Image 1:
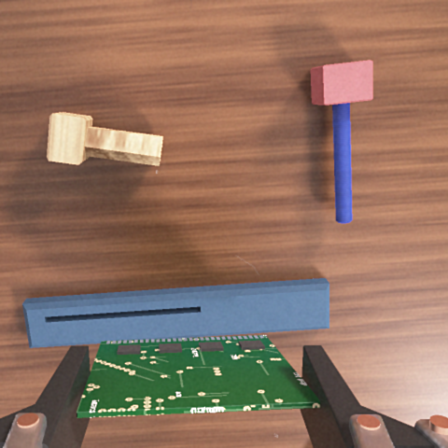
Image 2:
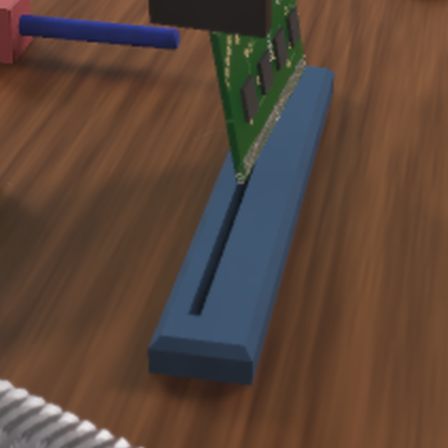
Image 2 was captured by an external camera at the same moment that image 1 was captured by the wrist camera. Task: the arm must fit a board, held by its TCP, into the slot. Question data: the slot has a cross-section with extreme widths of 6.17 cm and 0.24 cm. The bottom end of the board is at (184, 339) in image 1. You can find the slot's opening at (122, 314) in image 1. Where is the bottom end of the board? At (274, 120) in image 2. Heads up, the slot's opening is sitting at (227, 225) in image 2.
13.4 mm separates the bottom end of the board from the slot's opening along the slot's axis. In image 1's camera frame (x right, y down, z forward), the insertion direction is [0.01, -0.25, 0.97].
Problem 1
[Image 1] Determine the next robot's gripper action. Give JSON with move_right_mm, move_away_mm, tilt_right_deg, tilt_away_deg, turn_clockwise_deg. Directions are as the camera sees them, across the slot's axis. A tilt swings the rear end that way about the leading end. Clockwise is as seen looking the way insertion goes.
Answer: {"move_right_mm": -24.3, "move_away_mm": -1.4, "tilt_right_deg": -2, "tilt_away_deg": 11, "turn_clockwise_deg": -3}
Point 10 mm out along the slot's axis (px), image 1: (119, 325)
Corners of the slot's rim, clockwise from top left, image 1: (45, 316), (199, 306), (200, 312), (46, 322)
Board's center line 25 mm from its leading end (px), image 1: (189, 362)
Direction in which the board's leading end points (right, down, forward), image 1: [-0.04, -0.05, 1.00]
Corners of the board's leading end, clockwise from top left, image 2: (298, 70), (305, 70), (245, 181), (238, 181)
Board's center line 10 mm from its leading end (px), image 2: (268, 78)
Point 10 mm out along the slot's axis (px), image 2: (227, 185)
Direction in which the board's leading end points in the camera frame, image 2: [0.11, 0.88, 0.45]
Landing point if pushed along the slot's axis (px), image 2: (273, 171)
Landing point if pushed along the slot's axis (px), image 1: (183, 324)
